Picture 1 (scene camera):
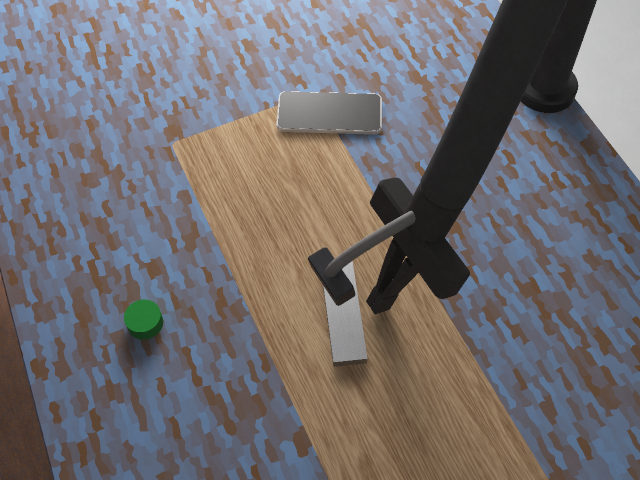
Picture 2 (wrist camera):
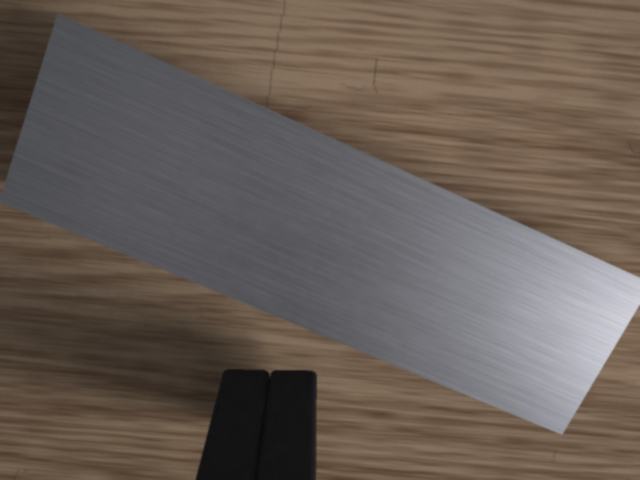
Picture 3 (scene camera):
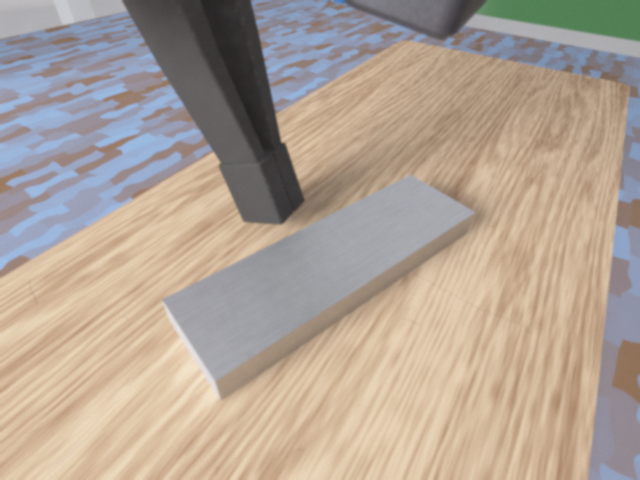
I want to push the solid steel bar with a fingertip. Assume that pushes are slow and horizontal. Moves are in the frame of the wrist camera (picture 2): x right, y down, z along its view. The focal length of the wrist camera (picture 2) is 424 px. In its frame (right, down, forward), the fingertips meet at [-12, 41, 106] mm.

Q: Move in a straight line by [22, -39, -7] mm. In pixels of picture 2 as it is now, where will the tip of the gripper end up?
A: [364, 251]

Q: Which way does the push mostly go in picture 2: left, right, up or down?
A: up

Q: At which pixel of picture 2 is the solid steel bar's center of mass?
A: [332, 238]

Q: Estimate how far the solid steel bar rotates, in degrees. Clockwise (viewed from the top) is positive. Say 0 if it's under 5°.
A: -23

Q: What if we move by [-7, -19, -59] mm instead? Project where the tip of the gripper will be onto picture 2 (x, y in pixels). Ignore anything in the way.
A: [151, 439]
